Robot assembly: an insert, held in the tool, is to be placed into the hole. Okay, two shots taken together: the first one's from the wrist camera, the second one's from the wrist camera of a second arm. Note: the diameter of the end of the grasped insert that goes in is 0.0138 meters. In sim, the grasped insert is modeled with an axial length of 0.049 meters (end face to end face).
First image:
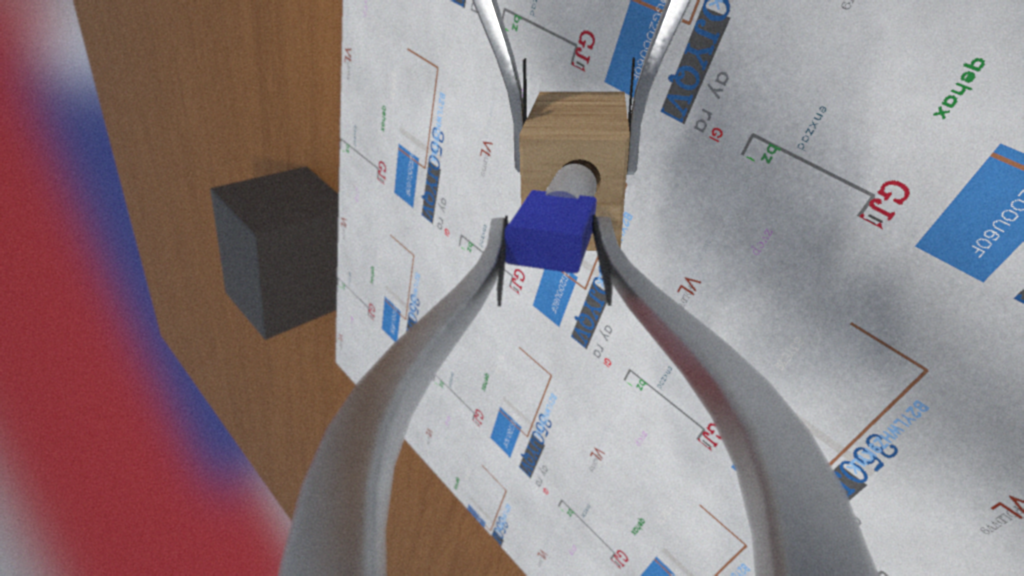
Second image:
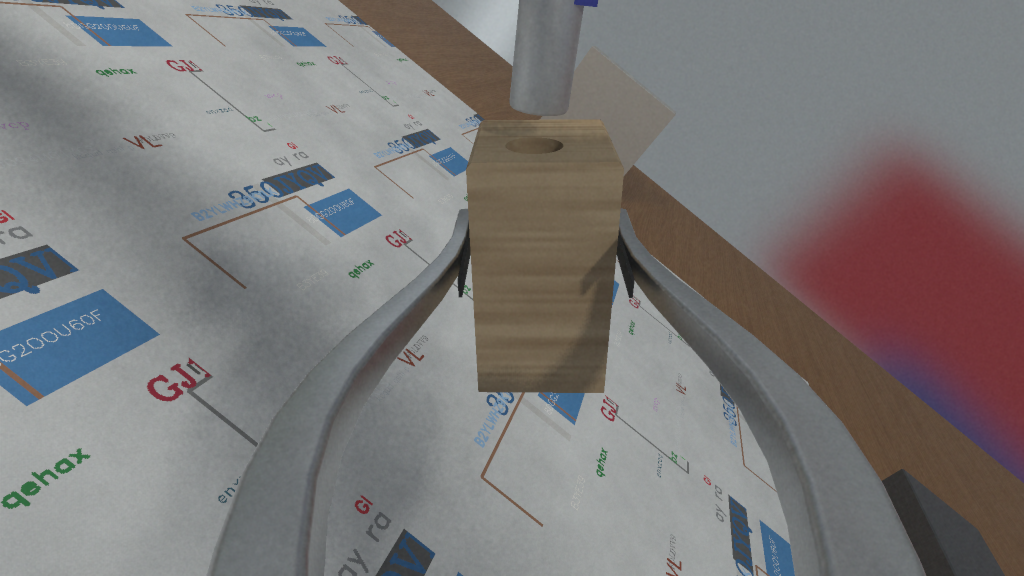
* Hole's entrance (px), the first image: (579, 180)
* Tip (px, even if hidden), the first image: (575, 184)
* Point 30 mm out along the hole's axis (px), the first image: (574, 216)
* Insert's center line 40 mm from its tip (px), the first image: (549, 235)
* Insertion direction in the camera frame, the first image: [0.14, -0.51, 0.85]
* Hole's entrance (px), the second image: (534, 145)
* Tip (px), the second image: (538, 107)
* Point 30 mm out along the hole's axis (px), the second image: (535, 8)
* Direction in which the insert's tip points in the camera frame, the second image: [-0.10, 0.84, 0.53]
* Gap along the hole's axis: 9.3 mm
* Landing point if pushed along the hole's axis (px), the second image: (538, 147)
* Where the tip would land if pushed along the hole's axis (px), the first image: (576, 174)
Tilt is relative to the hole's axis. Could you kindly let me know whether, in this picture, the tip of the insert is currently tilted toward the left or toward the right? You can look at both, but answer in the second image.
The tip is tilted toward the left.
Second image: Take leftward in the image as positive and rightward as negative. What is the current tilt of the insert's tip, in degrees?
7°
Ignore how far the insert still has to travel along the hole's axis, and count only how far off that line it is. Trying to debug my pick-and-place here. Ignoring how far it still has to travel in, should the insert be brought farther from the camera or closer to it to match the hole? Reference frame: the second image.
Farther
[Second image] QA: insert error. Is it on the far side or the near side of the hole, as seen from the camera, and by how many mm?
Near side, 1.8 mm
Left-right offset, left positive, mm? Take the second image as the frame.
-0.9 mm
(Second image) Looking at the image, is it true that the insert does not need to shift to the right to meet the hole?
Yes
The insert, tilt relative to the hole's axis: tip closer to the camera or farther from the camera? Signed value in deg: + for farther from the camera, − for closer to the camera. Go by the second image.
2
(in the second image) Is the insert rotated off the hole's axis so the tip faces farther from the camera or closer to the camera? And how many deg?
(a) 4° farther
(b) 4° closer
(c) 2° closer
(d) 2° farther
d
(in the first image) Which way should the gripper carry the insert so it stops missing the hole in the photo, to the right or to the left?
It should carry it to the right.
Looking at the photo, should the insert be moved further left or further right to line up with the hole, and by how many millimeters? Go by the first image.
Further right, 1.1 mm
